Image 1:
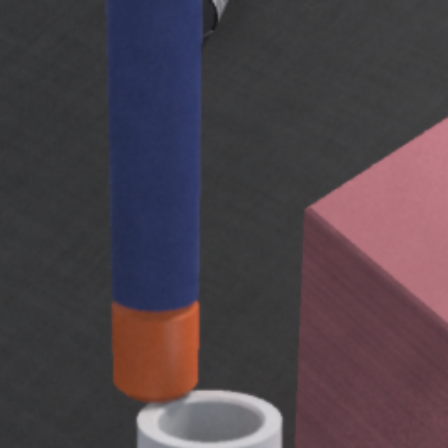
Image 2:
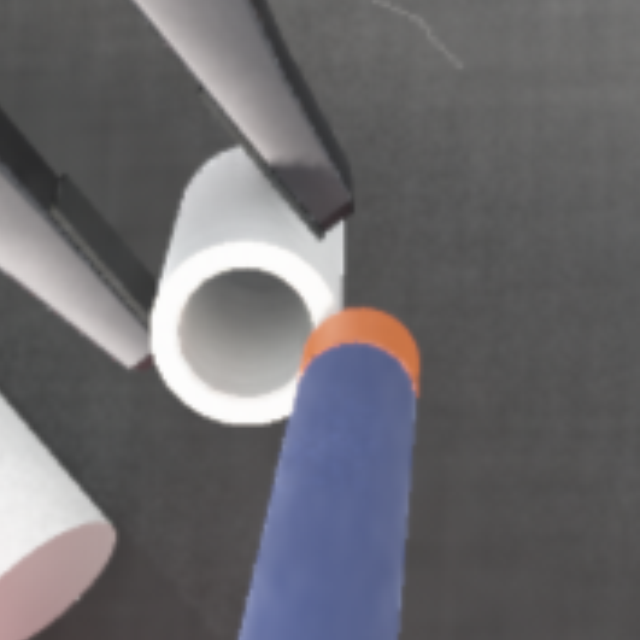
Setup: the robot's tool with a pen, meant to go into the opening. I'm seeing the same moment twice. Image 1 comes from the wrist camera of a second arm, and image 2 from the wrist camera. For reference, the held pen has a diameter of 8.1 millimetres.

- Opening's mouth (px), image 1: (209, 418)
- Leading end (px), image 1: (155, 388)
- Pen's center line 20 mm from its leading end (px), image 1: (154, 187)
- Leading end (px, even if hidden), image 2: (361, 360)
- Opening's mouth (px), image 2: (245, 334)
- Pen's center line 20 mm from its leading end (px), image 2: (347, 449)
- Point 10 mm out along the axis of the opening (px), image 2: (239, 379)
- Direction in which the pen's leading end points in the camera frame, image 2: [0.07, -0.29, 0.95]
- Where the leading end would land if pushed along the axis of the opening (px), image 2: (361, 359)
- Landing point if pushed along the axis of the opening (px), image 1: (155, 391)

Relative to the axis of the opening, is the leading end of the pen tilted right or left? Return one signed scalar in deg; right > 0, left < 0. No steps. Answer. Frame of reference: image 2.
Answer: 2

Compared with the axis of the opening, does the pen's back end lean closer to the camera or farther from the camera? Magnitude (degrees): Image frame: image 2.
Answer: 1° closer

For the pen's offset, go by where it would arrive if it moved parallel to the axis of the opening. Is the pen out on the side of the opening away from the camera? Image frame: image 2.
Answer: Yes

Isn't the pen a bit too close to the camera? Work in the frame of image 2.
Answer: No
